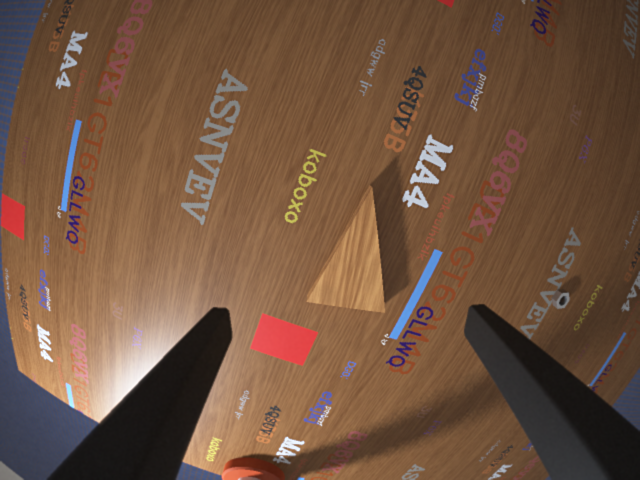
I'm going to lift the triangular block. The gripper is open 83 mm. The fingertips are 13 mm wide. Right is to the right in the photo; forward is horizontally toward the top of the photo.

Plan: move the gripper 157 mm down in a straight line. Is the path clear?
Yes.
